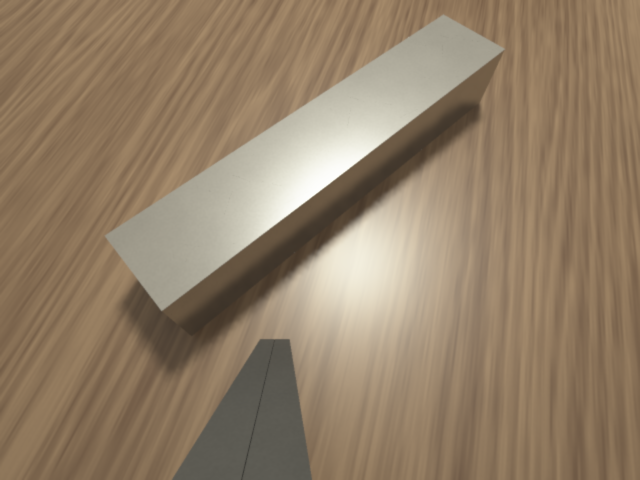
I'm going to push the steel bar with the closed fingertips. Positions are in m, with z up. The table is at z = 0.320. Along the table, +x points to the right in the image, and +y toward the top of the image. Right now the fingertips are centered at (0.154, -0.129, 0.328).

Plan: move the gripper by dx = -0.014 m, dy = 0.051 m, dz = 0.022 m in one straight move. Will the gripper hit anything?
Yes.

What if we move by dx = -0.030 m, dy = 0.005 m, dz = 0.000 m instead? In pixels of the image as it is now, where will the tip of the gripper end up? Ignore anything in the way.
(186, 333)

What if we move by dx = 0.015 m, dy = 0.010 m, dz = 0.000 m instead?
(320, 319)

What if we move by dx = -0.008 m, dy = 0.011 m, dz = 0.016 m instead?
(247, 298)
